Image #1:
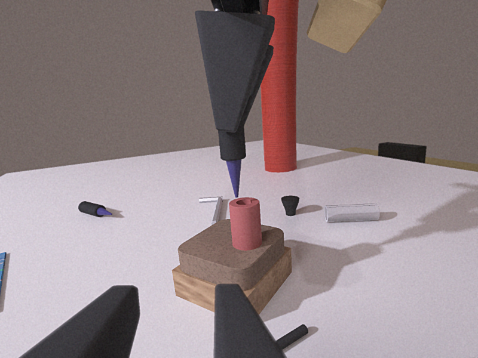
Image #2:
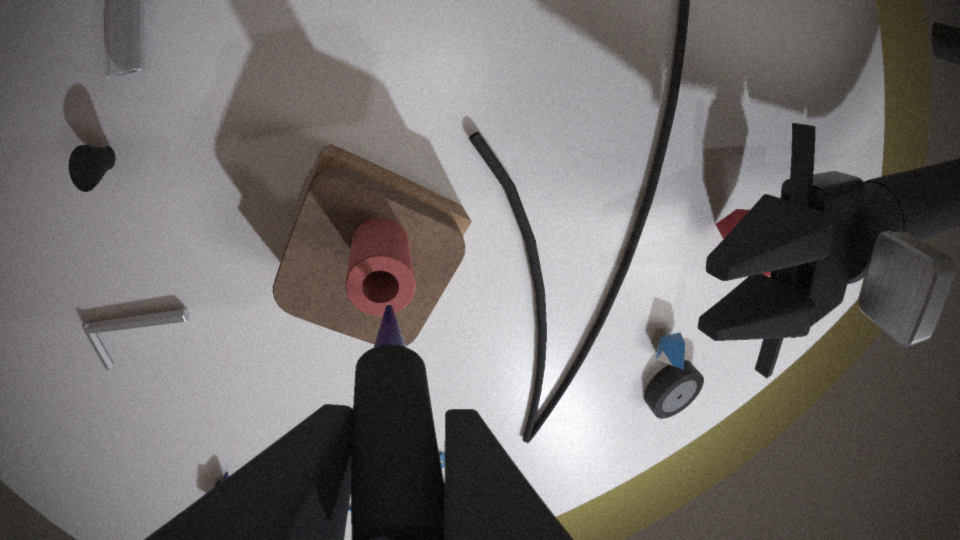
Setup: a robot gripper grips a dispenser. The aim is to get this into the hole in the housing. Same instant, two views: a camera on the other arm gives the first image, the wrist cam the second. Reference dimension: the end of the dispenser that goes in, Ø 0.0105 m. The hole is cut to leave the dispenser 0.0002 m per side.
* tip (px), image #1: (236, 197)
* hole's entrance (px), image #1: (244, 202)
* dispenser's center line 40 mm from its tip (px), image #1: (231, 135)
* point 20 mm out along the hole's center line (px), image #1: (241, 172)
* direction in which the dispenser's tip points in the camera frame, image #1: [0.08, 0.97, 0.23]
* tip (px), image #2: (389, 307)
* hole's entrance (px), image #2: (380, 287)
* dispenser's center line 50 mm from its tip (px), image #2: (395, 456)
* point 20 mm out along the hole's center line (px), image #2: (381, 328)
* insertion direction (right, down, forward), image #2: [-0.23, -0.47, 0.86]
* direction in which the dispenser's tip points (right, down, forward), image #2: [-0.20, -0.47, 0.86]
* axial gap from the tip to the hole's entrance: 4.4 mm
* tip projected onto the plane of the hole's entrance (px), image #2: (388, 299)
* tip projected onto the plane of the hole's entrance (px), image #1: (237, 203)

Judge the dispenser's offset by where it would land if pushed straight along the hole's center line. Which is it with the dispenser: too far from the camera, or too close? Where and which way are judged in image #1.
Too close to the camera, 1.6 mm.

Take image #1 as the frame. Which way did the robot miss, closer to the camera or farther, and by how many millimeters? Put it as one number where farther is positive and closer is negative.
-1.6 mm

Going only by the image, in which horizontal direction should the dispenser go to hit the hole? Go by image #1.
Rightward

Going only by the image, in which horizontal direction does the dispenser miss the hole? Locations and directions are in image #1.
Leftward

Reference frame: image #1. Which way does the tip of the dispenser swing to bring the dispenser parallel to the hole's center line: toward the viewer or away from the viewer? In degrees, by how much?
away, 1 deg

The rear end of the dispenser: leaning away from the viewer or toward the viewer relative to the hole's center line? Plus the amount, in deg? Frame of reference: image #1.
away, 1 deg

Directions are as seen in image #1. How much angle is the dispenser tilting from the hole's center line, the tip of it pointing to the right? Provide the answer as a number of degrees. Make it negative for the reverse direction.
0

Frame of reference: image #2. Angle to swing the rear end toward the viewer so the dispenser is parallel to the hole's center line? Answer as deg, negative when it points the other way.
0

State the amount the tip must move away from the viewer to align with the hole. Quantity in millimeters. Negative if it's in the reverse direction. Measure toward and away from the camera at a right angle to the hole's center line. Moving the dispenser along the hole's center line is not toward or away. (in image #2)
-4.3

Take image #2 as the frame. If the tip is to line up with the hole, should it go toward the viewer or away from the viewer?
toward
